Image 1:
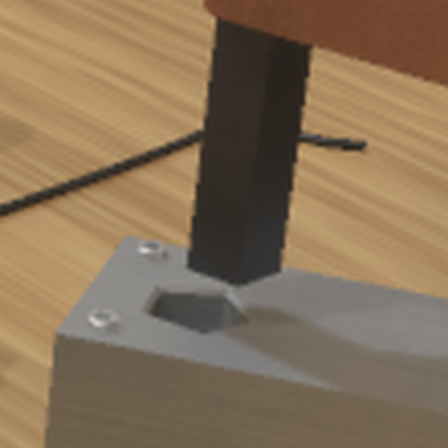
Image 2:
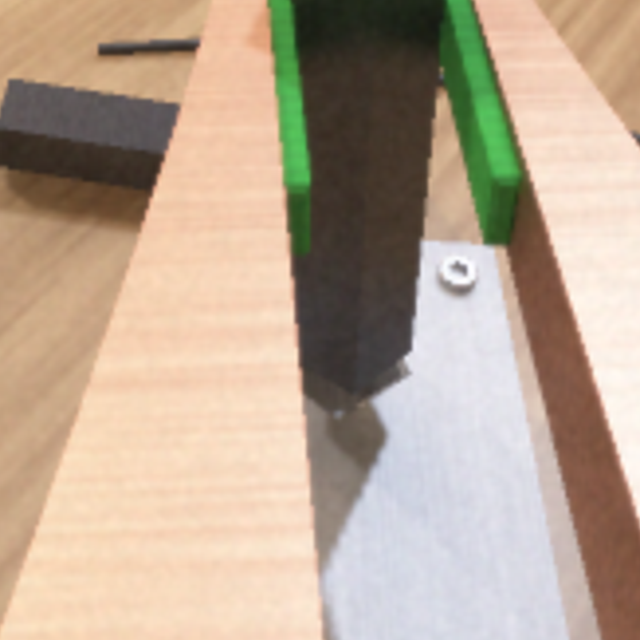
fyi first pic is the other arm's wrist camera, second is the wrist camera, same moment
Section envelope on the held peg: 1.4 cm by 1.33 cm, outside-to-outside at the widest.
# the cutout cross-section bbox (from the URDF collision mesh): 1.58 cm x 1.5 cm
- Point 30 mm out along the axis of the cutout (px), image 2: (365, 169)
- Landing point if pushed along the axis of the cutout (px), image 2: (339, 379)
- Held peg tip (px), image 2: (346, 335)
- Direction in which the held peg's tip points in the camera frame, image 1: [-0.09, 0.87, 0.48]
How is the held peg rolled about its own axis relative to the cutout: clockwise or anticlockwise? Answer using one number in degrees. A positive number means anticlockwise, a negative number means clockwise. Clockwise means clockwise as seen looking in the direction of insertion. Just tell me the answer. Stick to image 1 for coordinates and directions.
3
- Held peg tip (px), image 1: (231, 263)
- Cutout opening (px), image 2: (334, 348)
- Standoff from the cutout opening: 7.9 mm
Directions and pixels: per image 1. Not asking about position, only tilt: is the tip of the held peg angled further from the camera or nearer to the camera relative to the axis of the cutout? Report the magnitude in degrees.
Further, 5°
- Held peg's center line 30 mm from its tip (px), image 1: (255, 75)
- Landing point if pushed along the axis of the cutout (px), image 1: (224, 312)
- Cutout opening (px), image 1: (197, 307)
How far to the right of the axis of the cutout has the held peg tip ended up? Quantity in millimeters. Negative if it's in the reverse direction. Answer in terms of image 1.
4.0
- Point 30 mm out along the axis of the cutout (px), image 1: (221, 117)
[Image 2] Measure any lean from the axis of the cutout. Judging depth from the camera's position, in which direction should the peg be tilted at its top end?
Away from the camera's position
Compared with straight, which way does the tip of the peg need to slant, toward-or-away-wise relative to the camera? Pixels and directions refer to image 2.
Toward the camera
